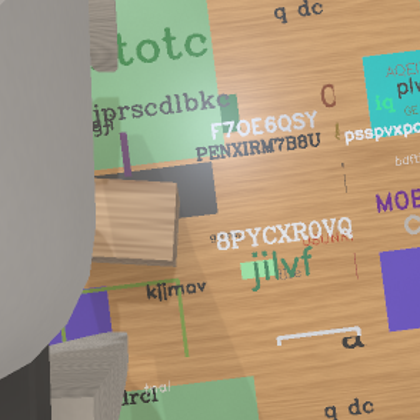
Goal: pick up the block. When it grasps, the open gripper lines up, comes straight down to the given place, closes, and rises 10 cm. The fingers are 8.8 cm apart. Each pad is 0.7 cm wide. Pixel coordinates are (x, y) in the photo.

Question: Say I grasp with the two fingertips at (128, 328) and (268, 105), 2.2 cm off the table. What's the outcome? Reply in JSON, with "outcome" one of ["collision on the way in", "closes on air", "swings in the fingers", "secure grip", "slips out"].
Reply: {"outcome": "slips out"}
